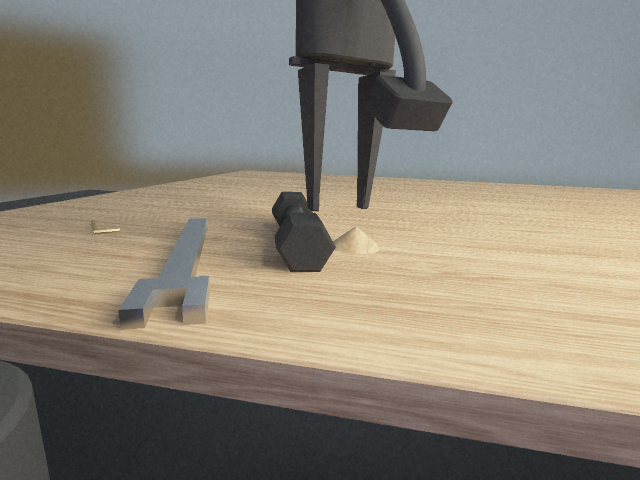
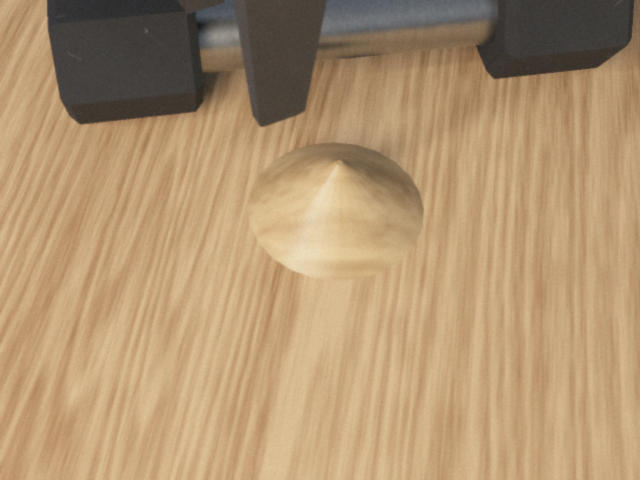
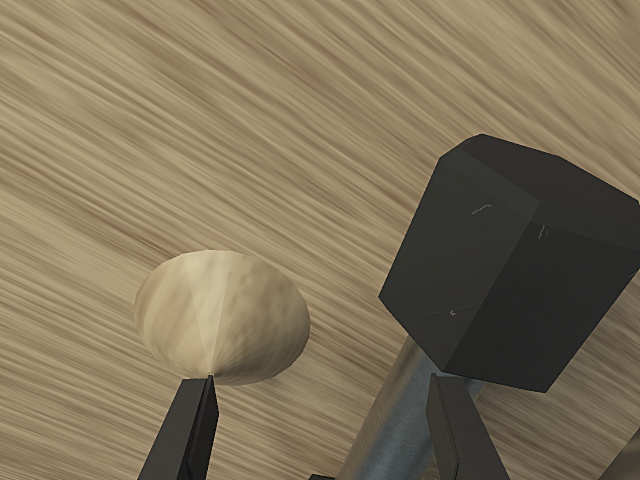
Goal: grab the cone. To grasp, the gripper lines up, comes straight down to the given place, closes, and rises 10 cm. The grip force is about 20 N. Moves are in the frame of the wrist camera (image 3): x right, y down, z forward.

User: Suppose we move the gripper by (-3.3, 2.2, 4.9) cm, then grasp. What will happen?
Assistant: The fingers miss it, and close on air.

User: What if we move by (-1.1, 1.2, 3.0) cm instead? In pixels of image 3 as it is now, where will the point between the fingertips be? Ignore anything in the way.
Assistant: (284, 404)

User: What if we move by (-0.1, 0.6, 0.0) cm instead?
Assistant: (317, 420)
